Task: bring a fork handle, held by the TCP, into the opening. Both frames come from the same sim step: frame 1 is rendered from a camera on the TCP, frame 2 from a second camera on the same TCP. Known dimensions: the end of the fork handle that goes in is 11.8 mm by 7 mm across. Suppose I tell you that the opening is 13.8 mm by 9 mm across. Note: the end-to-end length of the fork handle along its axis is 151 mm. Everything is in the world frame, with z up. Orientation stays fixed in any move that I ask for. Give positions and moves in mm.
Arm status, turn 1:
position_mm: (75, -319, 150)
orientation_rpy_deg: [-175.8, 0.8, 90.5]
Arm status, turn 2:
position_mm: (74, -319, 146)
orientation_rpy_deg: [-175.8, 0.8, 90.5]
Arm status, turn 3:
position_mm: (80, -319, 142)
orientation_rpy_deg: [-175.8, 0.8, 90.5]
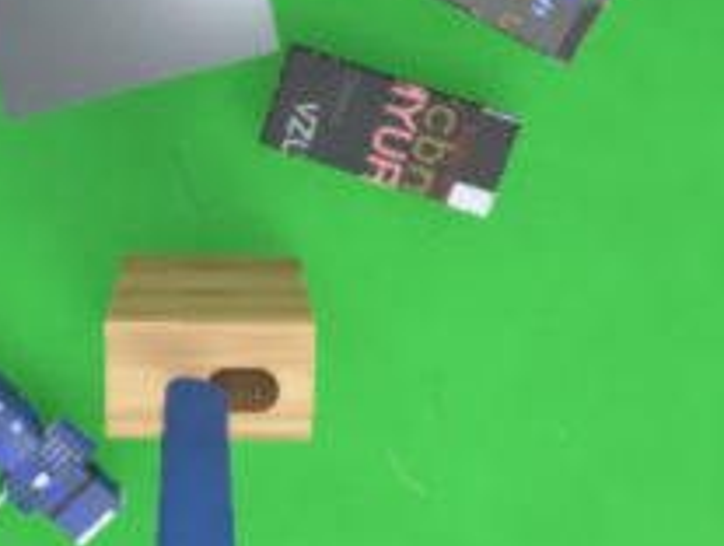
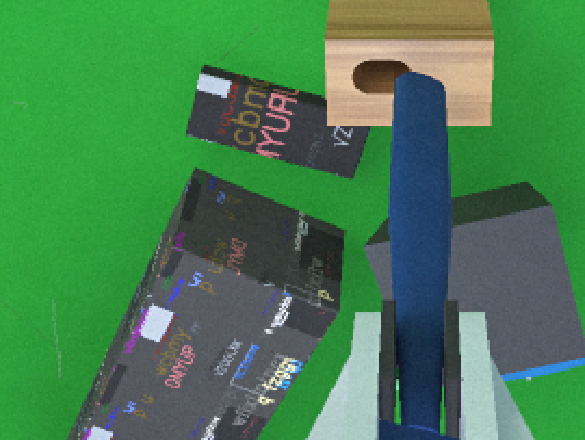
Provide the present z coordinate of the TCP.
142 mm
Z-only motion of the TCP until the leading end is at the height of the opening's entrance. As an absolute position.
(80, -319, 141)
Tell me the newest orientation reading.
[-175.8, 0.8, 90.5]
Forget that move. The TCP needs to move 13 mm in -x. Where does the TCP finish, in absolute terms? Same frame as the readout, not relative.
(67, -319, 142)
